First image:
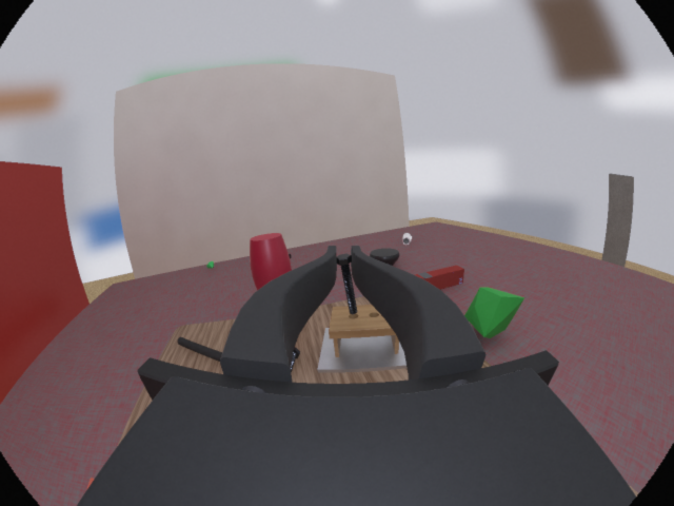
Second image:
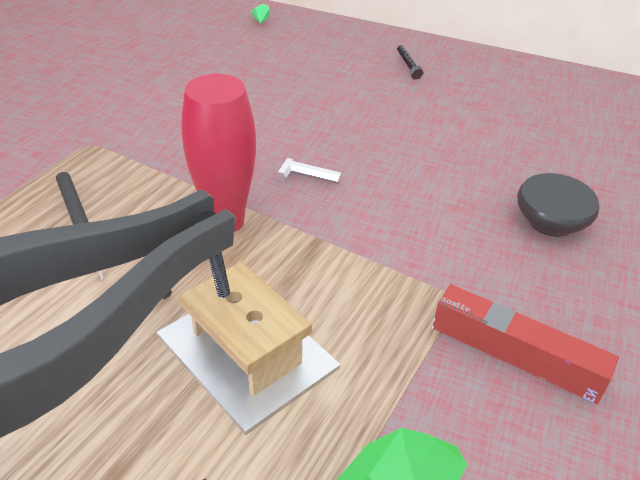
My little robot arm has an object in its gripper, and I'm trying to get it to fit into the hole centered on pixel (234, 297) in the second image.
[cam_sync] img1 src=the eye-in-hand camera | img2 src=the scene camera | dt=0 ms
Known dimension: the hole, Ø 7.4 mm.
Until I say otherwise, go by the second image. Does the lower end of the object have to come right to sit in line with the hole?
Yes
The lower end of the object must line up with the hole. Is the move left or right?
Right
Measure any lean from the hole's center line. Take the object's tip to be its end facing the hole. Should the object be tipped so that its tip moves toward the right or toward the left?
Its tip should move toward the left.
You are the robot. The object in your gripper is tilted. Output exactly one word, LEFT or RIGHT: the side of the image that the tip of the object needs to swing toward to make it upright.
LEFT
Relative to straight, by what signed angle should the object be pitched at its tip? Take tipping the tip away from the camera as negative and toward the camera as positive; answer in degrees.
-3°
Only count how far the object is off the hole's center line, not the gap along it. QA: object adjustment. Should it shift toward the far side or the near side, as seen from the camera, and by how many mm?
Far side, 3.3 mm
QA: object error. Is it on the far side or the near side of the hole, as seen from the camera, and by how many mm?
Near side, 3.3 mm
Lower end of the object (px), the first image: [353, 312]
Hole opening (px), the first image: [353, 316]
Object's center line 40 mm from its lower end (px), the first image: [344, 260]
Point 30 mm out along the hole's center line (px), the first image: [350, 279]
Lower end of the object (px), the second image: [224, 293]
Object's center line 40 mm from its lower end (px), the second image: [207, 223]
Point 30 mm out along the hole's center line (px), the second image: [230, 248]
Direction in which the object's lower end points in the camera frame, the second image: [0.07, 0.75, 0.66]
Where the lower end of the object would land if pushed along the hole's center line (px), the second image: [224, 303]
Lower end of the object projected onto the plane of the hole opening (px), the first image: [354, 320]
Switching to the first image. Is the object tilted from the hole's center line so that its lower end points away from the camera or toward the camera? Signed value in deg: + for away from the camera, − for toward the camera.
3
